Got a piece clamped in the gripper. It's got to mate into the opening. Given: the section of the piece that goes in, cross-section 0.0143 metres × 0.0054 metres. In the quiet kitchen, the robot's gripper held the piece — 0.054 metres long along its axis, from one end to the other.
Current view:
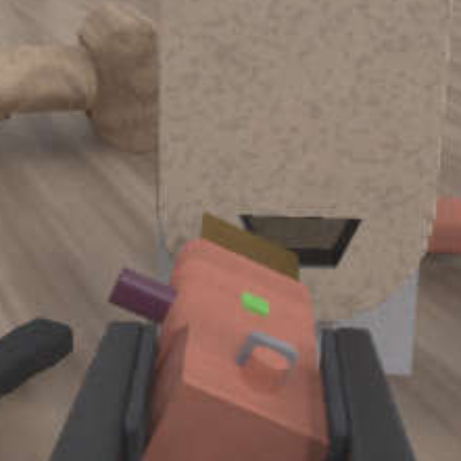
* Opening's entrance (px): (299, 242)
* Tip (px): (242, 248)
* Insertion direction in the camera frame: [-0.01, -0.30, 0.95]
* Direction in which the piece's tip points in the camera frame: [-0.01, -0.30, 0.95]
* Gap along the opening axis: 8.8 mm
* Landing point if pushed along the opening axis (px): (242, 226)
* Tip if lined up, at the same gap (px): (301, 265)

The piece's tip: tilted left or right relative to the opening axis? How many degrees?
0°

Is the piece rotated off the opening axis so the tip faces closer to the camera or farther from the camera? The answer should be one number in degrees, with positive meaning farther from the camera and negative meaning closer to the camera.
0

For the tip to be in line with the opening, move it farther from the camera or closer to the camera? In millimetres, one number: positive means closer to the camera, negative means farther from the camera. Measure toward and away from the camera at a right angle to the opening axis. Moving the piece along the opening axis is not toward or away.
-2.7

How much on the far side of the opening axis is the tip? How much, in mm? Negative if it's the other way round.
-2.7

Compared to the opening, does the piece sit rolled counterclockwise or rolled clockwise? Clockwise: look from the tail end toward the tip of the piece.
Clockwise

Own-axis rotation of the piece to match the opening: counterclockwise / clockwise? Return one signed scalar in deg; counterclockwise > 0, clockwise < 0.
24

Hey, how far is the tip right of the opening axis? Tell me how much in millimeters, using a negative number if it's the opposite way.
-8.1

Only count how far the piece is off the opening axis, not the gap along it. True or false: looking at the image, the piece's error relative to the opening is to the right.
False
